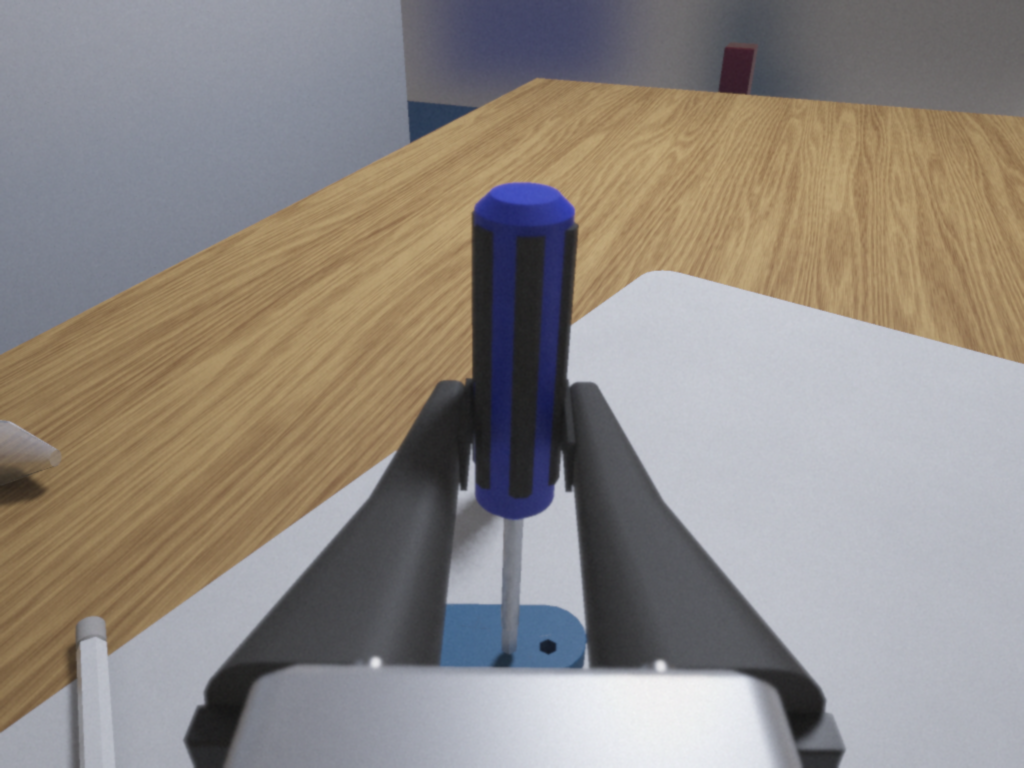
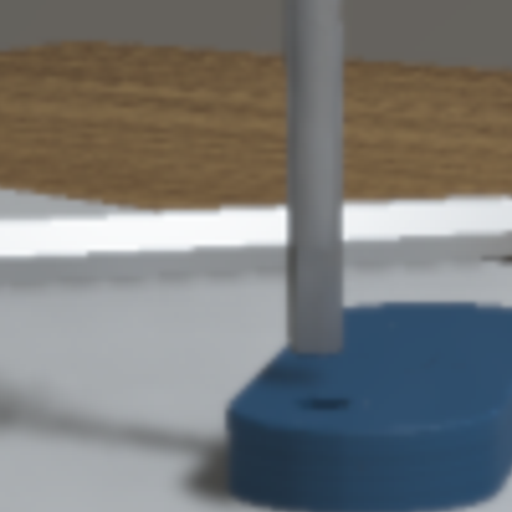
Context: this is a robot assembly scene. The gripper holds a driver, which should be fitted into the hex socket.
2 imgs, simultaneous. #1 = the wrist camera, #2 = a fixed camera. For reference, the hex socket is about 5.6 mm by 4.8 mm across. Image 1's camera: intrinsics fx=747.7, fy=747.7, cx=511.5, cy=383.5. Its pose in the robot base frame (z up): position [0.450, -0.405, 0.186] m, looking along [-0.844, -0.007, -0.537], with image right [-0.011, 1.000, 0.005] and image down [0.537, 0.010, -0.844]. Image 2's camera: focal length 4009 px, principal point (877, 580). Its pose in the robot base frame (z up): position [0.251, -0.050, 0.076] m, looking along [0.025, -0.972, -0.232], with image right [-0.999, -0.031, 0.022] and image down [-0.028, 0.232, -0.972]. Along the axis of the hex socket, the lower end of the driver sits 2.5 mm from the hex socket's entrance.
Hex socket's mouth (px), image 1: (548, 646)
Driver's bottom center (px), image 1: (508, 647)
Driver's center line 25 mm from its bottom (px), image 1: (511, 585)
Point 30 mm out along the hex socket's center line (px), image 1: (551, 572)
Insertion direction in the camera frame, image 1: [0.00, 0.84, 0.54]
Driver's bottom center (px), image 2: (315, 352)
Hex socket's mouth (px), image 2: (322, 403)
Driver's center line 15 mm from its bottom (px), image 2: (314, 188)
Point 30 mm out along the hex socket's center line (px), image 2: (318, 61)
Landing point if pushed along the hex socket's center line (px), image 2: (315, 379)
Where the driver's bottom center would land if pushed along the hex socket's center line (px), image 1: (508, 653)
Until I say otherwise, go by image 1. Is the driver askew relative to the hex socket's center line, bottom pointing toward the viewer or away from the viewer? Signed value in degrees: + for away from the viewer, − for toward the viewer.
-1
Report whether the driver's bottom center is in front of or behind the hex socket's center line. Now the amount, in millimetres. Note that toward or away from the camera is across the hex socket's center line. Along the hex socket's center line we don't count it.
3 mm in front
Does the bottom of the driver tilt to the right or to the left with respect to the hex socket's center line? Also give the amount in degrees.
1° left
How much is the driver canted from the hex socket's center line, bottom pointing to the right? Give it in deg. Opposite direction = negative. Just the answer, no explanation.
-1
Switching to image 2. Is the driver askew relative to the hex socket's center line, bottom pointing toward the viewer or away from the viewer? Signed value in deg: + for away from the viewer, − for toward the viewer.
1
